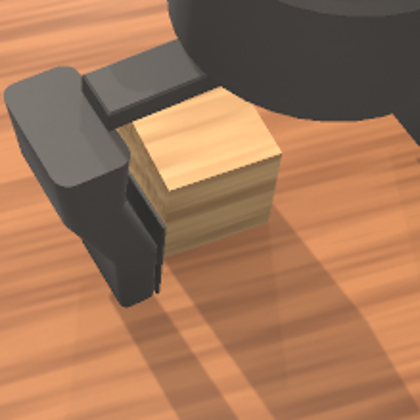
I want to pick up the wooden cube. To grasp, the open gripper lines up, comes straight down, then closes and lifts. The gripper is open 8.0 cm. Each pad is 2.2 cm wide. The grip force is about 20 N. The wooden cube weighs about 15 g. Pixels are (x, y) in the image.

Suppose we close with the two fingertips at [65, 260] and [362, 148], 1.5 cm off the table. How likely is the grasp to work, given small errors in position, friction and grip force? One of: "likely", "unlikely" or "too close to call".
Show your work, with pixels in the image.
Way in: clear.
The fingers overlap it by 1.4 cm from their tips.
Width at the pads: 2.8 cm
Once gripped, the pads press on it head-on.
Weight: about 15 g
Center of mass: [195, 161], 1.1 cm horizontally from the middle of where it's gripped
The pads can hold that.
Answer: likely
